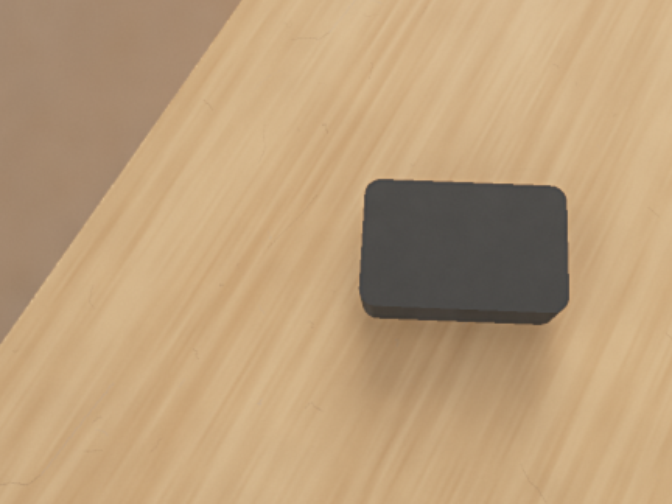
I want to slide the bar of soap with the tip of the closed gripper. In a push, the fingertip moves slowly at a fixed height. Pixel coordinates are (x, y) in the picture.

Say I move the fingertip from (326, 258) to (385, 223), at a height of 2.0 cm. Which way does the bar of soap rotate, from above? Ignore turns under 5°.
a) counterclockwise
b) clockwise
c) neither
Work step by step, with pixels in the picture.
In the picture, it goes mostly right.
The center of mass is at (462, 253). Projected to the push's height, it's at (463, 248).
The push's line passes above the center of mass.
Pushing right, above the center of mass, turns it clockwise.
Answer: b
